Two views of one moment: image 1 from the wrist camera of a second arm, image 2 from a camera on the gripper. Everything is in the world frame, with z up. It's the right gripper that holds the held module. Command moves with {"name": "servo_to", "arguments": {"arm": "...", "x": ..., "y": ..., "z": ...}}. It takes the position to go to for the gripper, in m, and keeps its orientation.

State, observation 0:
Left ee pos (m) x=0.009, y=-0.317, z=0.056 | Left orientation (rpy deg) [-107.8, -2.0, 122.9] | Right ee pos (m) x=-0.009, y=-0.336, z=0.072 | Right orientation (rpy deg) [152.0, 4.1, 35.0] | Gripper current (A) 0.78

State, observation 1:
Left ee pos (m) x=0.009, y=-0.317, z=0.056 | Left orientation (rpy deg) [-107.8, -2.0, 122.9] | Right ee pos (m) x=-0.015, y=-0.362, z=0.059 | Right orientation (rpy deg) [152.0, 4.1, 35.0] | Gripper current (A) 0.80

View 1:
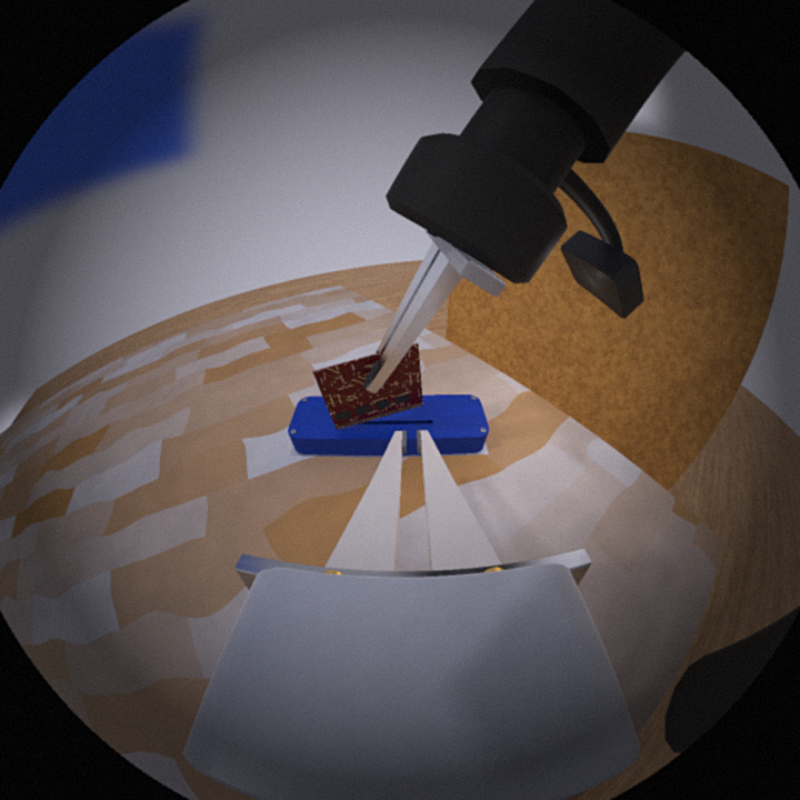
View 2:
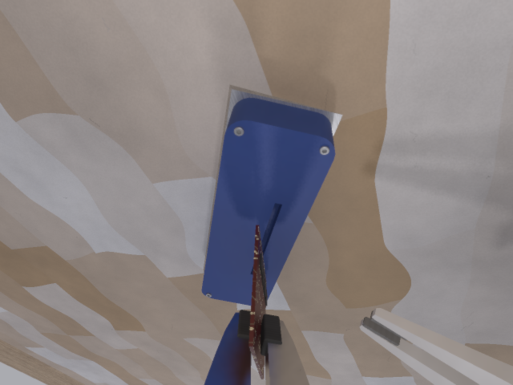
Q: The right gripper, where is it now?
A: x=-0.015, y=-0.362, z=0.059
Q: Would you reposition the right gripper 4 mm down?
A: {"name": "servo_to", "arguments": {"arm": "right", "x": -0.015, "y": -0.362, "z": 0.055}}
